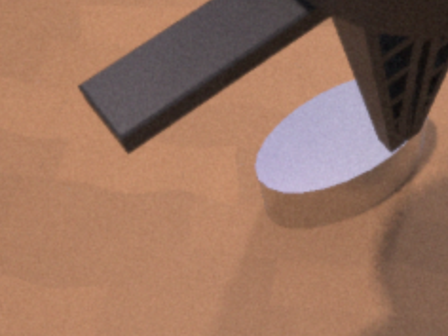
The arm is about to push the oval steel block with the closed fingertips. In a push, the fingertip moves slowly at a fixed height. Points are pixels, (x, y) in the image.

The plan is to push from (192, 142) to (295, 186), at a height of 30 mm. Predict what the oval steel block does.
It slides, and turns counterclockwise by about 20° (seen from above).
